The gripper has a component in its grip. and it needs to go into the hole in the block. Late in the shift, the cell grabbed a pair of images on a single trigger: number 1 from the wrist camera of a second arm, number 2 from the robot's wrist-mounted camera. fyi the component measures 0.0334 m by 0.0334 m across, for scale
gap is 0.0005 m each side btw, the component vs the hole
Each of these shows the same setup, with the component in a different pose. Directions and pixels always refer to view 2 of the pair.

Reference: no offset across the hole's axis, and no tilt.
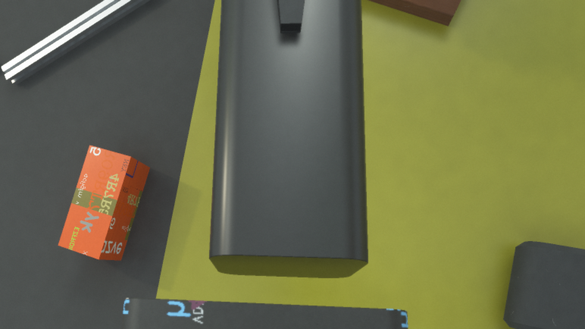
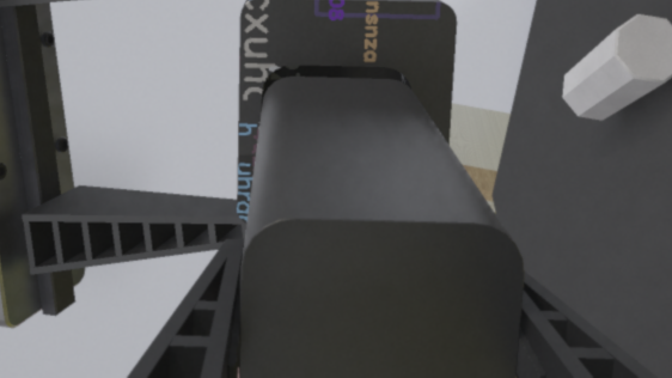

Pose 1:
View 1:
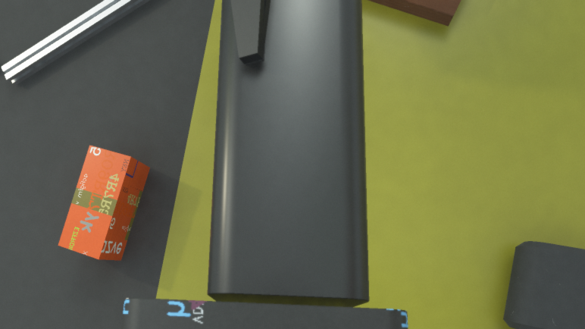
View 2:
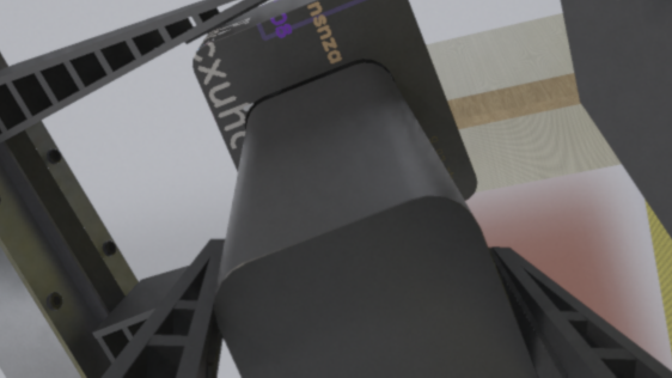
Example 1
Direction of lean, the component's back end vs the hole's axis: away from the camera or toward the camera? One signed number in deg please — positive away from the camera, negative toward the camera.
0
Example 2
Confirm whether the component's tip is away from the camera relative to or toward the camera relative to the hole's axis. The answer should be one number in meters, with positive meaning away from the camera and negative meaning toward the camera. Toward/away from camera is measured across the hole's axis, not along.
0.0000
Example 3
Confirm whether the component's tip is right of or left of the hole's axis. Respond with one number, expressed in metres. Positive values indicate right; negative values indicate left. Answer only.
0.0001
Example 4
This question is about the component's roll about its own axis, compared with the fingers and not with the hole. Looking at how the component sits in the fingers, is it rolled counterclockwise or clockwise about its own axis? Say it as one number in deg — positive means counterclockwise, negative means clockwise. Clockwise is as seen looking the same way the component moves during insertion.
24
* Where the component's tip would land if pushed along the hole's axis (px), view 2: (337, 149)

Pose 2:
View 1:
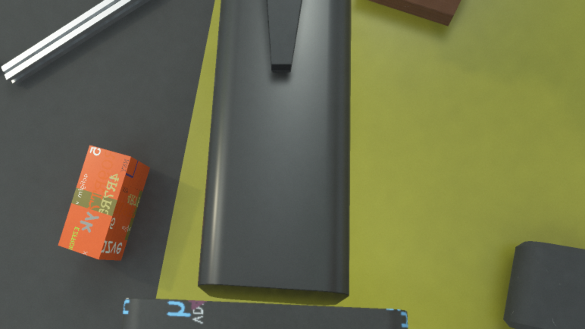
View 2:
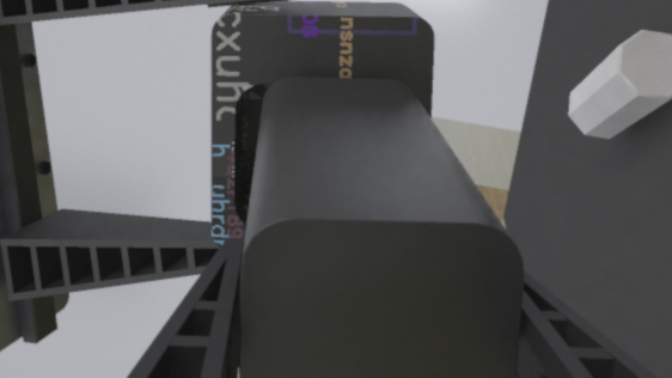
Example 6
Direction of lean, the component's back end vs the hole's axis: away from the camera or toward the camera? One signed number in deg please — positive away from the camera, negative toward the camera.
2
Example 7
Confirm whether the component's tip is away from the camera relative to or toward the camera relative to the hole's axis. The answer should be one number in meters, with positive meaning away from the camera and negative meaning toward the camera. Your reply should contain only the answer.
-0.0022
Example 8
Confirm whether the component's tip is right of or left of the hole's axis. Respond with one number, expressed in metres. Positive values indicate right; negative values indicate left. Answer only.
0.0060
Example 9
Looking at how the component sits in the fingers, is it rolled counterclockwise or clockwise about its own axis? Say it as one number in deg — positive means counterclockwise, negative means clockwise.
0
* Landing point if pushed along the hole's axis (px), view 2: (337, 147)

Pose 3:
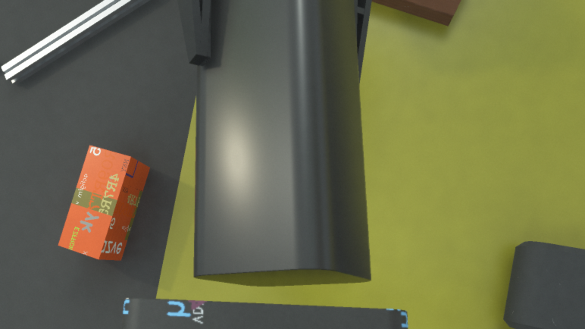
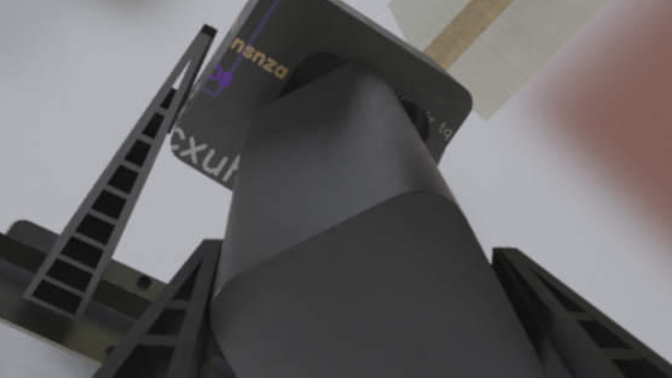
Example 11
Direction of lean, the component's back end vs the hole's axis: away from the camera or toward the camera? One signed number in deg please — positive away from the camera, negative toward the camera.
-1
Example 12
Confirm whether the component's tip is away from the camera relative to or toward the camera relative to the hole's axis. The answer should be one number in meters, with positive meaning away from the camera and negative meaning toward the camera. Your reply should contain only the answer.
-0.0001
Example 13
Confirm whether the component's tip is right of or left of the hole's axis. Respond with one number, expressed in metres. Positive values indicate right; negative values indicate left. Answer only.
-0.0003
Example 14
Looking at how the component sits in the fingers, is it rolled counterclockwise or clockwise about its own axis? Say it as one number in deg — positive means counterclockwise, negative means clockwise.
29
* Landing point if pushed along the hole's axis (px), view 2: (335, 142)

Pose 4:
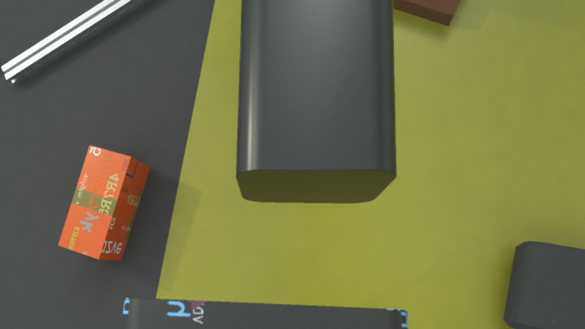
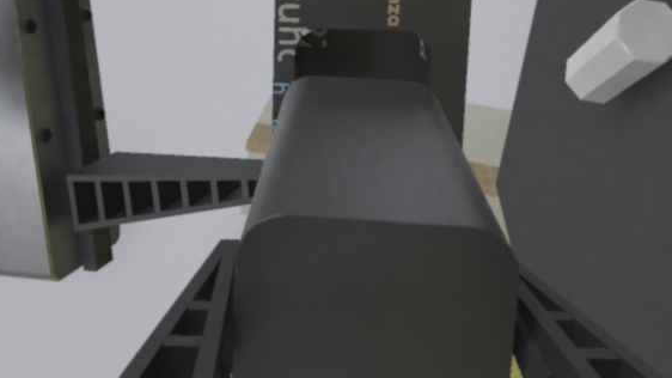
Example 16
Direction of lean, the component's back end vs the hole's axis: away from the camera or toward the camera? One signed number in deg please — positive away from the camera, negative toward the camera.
-1
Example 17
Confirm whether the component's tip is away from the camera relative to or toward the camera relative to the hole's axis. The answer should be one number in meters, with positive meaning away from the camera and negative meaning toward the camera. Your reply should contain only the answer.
0.0041
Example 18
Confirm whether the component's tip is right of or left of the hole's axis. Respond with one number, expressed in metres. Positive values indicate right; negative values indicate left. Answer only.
-0.0049
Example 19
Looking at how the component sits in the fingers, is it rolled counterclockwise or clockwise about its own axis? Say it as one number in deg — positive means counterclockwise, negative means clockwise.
-1
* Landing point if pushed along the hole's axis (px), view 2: (348, 118)

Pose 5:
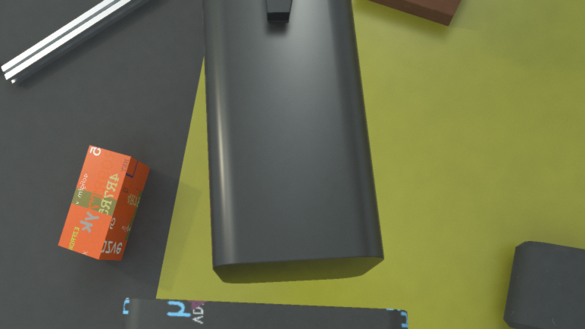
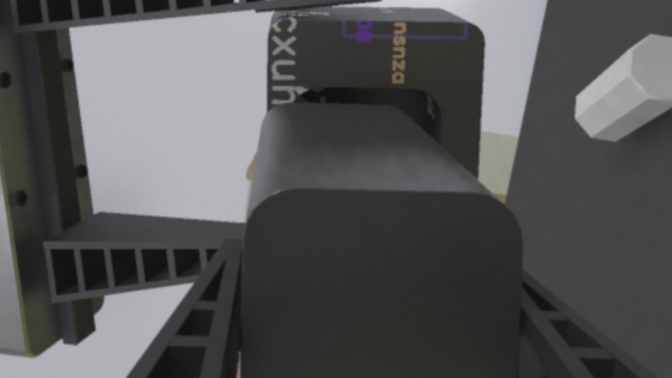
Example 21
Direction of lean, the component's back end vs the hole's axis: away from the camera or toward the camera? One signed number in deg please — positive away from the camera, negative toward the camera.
-5
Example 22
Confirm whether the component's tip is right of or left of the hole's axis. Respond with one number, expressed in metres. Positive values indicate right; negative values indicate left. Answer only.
-0.0072
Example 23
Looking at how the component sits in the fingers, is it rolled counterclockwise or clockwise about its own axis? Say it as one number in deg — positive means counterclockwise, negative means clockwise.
0
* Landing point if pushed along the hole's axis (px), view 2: (333, 168)
